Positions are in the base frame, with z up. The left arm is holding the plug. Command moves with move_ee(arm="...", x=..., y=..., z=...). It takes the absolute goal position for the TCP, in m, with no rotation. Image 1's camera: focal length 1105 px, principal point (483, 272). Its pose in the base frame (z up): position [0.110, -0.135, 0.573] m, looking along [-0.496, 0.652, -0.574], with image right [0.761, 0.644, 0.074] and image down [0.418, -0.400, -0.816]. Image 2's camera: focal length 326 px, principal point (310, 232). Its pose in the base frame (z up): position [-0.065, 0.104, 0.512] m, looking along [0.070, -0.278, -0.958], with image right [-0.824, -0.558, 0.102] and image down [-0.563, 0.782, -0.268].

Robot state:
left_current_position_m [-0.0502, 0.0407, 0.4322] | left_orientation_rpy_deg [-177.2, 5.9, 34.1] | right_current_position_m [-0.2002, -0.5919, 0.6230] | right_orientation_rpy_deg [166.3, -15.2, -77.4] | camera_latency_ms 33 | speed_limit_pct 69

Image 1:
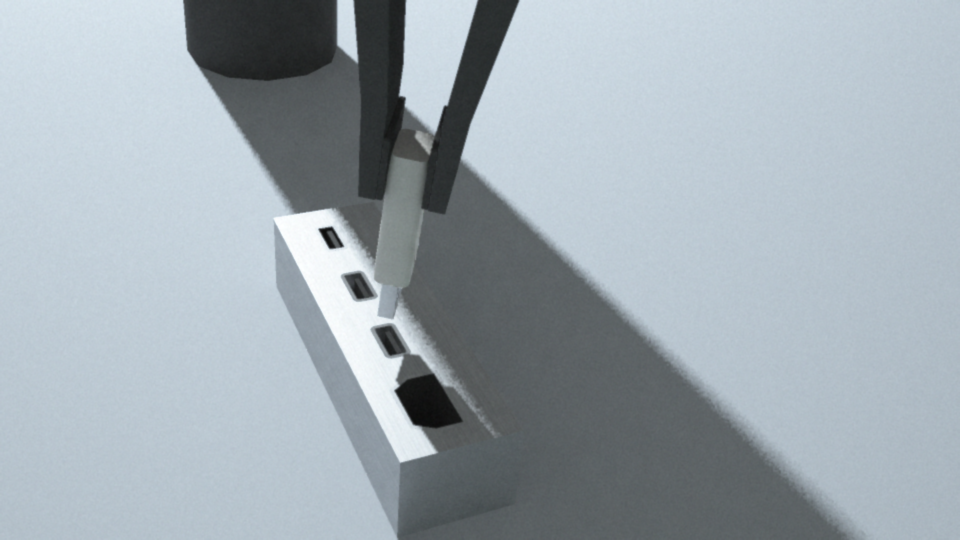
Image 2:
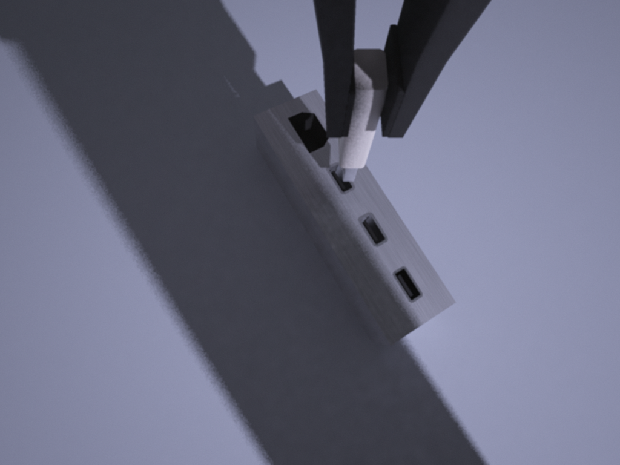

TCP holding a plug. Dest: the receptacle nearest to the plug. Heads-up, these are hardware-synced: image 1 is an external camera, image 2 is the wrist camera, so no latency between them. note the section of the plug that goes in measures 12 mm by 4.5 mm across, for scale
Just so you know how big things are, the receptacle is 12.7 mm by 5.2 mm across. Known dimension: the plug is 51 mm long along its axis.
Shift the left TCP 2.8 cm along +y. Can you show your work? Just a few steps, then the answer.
Now at [-0.0502, 0.0407, 0.4322]
Move by [0.0000, 0.0280, 0.0000]
x: -0.0502 + 0.0000 = -0.0502
y: 0.0407 + 0.0280 = 0.0687
z: 0.4322 + 0.0000 = 0.4322
Answer: move_ee(arm="left", x=-0.0502, y=0.0687, z=0.4322)
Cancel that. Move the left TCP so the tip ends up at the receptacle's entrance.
move_ee(arm="left", x=-0.0490, y=0.0403, z=0.4207)
